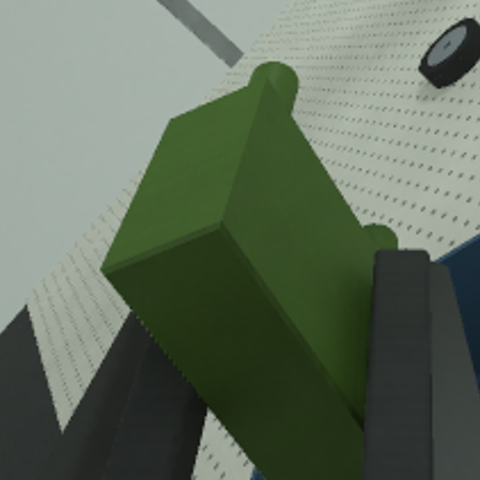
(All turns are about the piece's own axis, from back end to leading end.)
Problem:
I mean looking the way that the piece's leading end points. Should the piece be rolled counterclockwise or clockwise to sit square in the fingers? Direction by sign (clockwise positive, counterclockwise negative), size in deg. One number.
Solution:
26
